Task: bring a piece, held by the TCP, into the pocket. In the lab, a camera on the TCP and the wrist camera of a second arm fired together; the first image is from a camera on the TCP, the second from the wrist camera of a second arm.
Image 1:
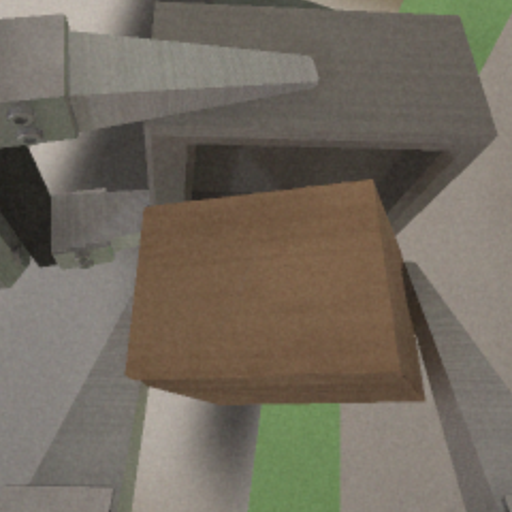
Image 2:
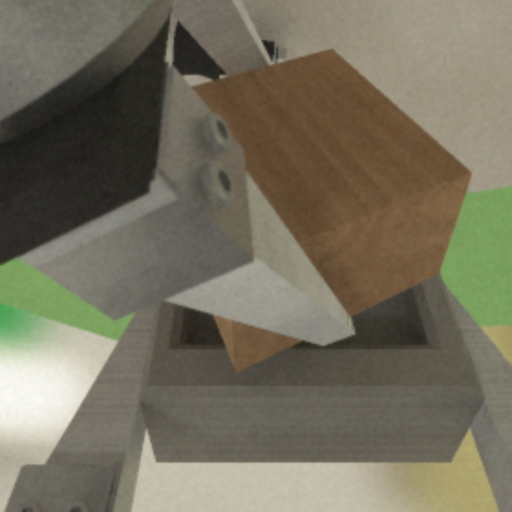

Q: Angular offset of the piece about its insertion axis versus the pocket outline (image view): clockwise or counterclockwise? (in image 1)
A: counterclockwise
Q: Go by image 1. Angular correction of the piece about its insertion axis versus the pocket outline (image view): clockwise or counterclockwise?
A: clockwise
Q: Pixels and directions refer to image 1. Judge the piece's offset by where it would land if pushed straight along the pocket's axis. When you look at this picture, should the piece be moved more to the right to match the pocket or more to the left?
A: right
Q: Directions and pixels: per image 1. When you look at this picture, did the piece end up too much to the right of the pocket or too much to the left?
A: left
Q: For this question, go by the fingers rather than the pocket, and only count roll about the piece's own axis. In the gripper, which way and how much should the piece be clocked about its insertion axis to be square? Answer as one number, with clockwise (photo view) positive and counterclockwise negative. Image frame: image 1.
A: 20°
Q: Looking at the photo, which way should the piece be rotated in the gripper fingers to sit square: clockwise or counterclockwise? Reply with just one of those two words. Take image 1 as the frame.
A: clockwise
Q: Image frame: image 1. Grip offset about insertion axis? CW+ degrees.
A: -20°
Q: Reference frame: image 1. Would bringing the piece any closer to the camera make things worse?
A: Yes
